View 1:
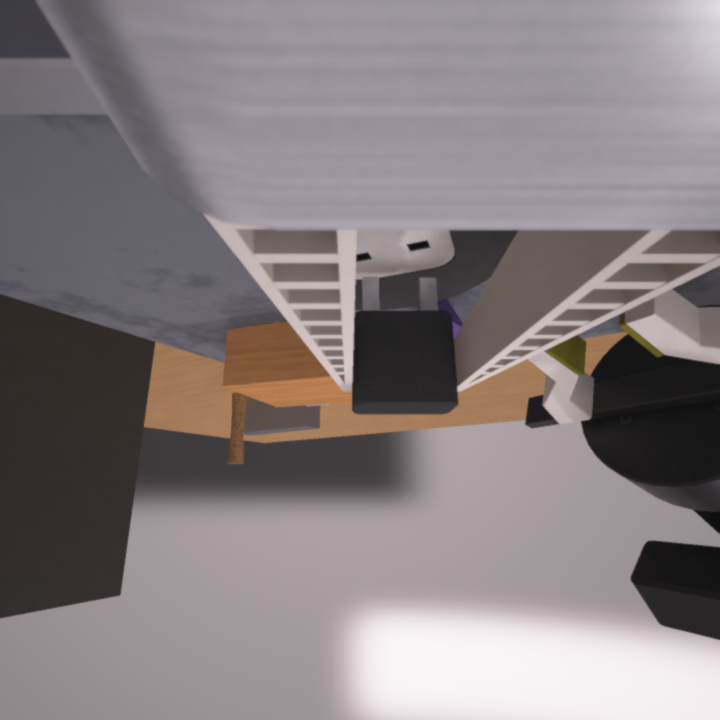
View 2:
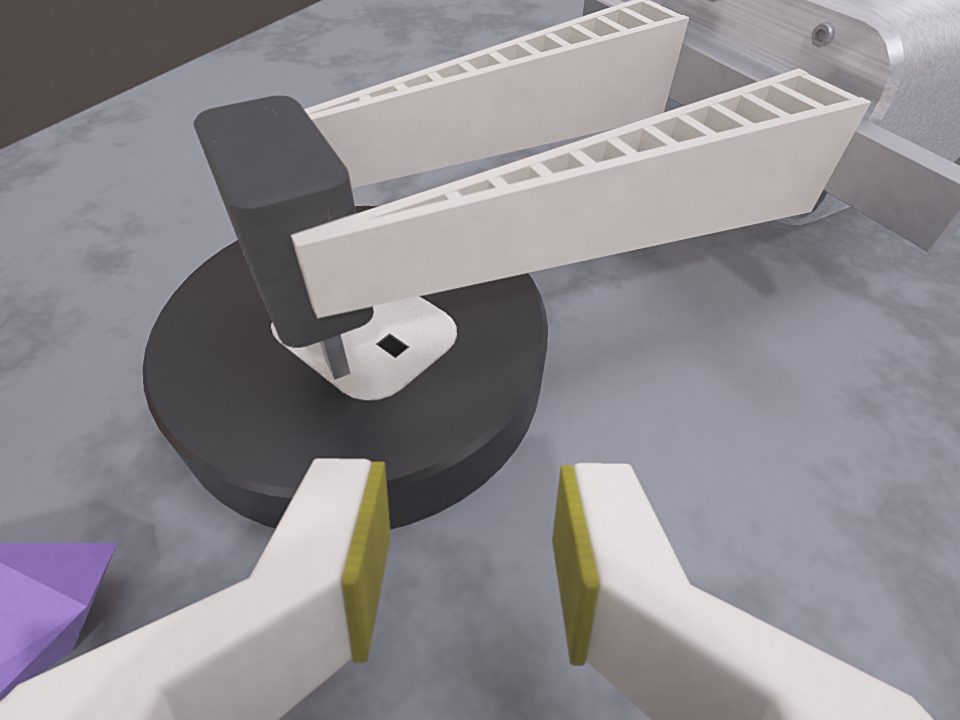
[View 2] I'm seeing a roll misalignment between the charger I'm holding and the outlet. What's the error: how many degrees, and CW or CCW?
21° CW
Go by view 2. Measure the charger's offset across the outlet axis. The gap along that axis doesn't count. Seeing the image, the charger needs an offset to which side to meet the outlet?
The right
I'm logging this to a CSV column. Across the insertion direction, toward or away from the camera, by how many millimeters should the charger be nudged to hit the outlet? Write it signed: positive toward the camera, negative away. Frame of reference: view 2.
-6.6
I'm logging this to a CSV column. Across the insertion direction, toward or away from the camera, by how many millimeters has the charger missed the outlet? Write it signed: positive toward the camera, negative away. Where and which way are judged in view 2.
6.6
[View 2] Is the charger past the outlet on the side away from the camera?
No
